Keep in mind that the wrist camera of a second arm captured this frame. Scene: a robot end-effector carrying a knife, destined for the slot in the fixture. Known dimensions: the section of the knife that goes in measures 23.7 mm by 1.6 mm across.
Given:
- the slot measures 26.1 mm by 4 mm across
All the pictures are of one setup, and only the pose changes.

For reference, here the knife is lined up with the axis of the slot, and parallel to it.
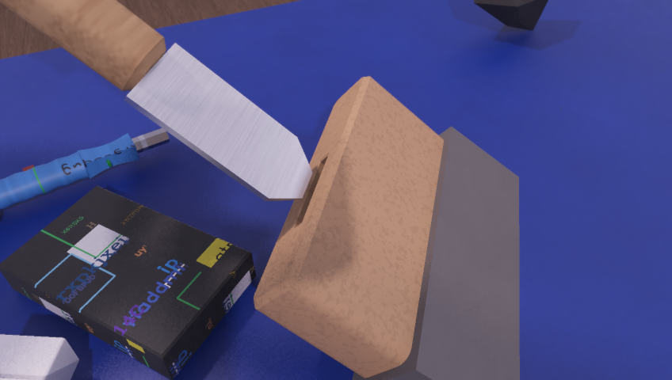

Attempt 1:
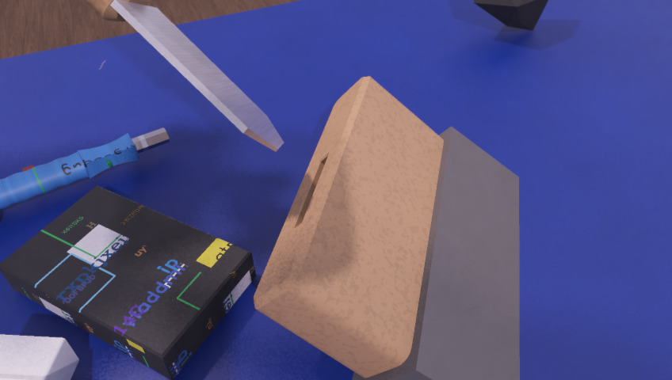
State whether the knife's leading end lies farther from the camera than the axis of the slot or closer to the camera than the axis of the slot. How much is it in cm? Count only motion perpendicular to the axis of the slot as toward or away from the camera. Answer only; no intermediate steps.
Closer, 0.4 cm

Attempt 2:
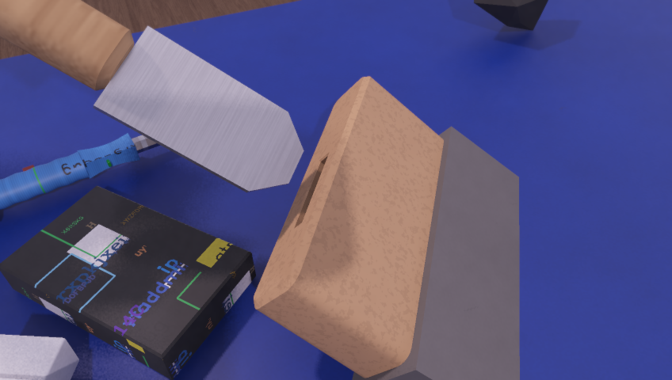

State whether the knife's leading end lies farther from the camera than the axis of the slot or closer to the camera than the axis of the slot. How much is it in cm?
Closer, 0.2 cm

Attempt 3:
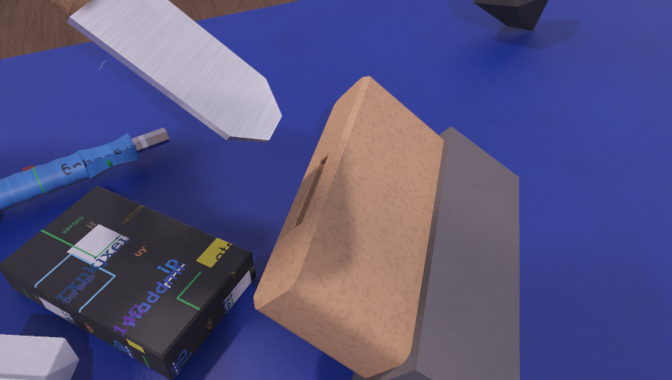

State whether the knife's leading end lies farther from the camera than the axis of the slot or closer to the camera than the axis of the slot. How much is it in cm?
Closer, 0.6 cm

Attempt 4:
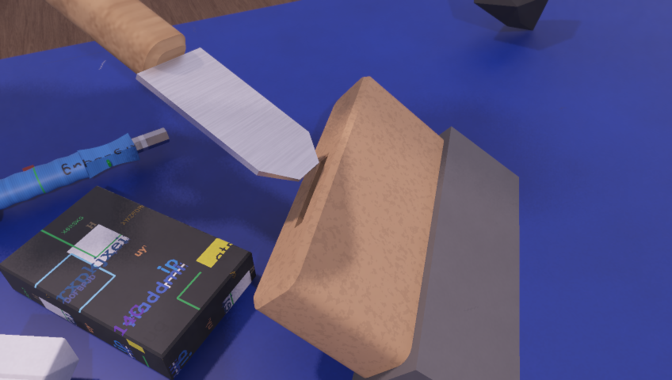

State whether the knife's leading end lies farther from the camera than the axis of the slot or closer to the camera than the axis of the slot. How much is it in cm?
Closer, 0.2 cm

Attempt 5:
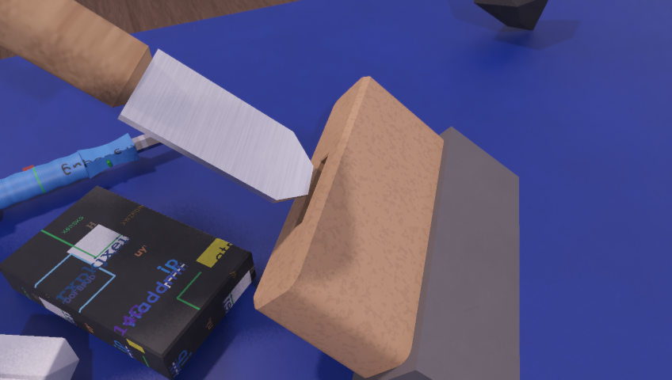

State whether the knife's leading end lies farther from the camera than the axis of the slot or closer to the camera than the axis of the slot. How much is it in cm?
Closer, 0.1 cm

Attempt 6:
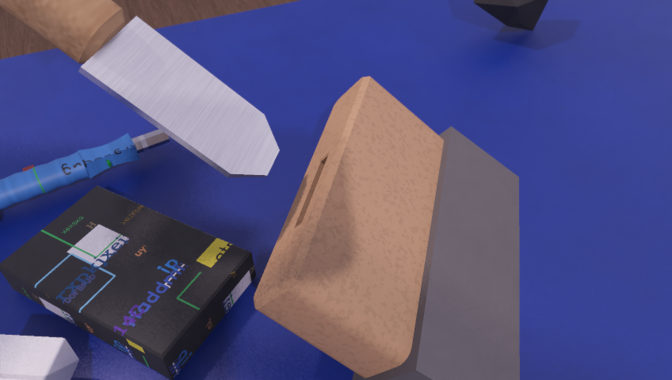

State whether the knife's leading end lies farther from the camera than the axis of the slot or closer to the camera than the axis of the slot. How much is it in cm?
0.0 cm

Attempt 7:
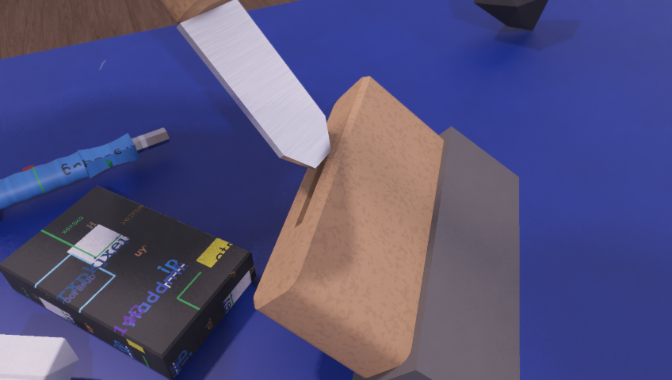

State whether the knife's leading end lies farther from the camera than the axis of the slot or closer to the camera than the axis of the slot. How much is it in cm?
Farther, 0.3 cm
